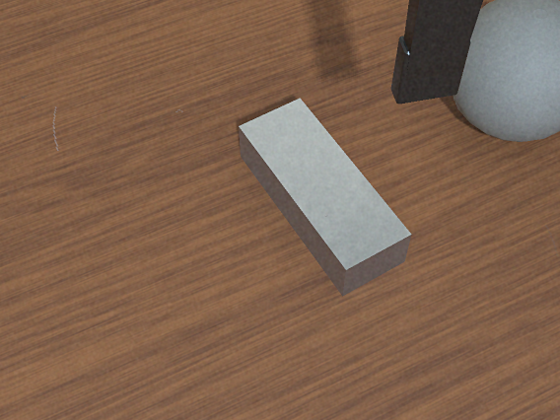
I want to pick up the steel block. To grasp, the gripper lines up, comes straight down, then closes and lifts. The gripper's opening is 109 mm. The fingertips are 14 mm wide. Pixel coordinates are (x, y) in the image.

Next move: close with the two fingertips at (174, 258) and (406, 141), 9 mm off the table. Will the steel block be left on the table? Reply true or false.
false
